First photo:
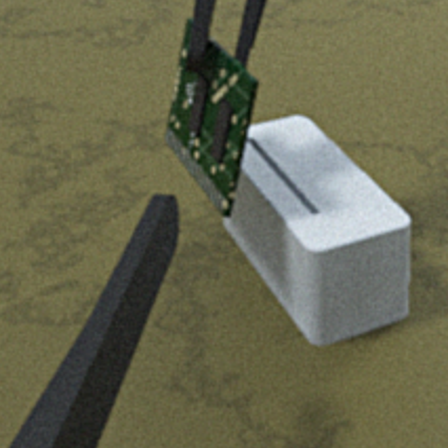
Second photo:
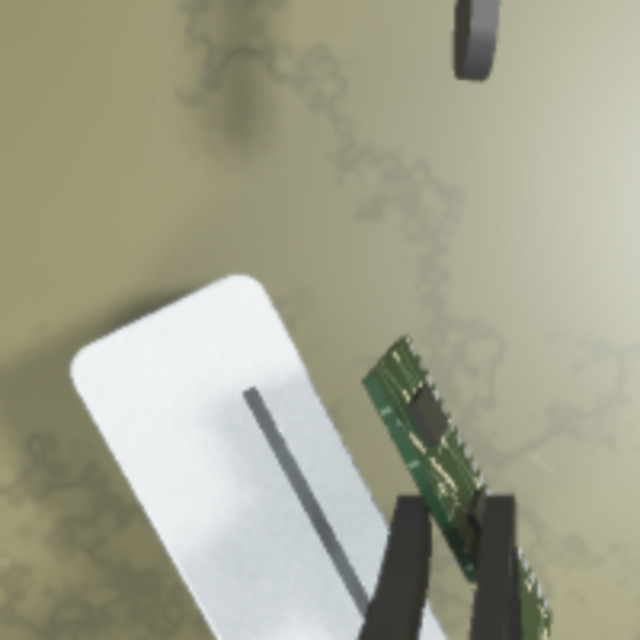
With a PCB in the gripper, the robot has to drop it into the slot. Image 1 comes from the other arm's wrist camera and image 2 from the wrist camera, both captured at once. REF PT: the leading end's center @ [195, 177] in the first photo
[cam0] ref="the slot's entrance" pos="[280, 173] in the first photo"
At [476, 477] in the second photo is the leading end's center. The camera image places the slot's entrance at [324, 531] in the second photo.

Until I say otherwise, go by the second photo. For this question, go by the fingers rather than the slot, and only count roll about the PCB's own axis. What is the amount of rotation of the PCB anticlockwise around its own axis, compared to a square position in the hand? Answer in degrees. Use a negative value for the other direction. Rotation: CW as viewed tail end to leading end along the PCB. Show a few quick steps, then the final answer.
Across its leading end, its midline runs from [470, 480] to [481, 474]
Square in the fingers, that would run from [469, 477] to [482, 477]
So it's rolled about 26° anticlockwise
So: 26

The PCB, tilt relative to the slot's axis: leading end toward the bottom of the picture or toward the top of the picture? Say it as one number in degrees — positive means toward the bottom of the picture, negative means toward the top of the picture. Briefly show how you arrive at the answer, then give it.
Leading end at [476, 477]
30 mm back along its center line: [455, 541]
If it were straight, that would be at [524, 503]
The difference has a component of 37.4 px toward the bottom of the picture
At about 9.34 px/mm, that's 37.4 / 9.34 = 4.0 mm
Its tail end leans asin(4.0 / 30) = 8° that way, so its leading end points toward the top of the picture
So: -8

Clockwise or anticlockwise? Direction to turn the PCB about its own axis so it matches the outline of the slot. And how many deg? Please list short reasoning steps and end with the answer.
Across its leading end, its midline runs from [470, 480] to [481, 474]
Matched to the slot, that would run from [470, 480] to [481, 474]
So it's rolled about 0°
So: 0°

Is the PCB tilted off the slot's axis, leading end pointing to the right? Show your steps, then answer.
Leading end at [476, 477]
30 mm back along its center line: [455, 541]
If it were straight, that would be at [524, 503]
The difference has a component of 67.1 px to the left
At about 9.27 px/mm, that's 67.1 / 9.27 = 7.2 mm
Its tail end leans asin(7.2 / 30) = 14° that way, so its leading end points to the right
So: yes

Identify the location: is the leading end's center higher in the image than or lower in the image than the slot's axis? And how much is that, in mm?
higher, 6.6 mm

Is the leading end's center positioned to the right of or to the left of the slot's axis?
right
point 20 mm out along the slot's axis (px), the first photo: [276, 96]
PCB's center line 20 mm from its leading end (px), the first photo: [211, 94]
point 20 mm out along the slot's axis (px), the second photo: [338, 553]
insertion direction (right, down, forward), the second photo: [-0.25, -0.08, 0.97]
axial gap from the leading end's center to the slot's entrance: 3.0 mm
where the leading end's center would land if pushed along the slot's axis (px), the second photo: [472, 475]
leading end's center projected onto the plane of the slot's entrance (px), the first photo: [196, 188]
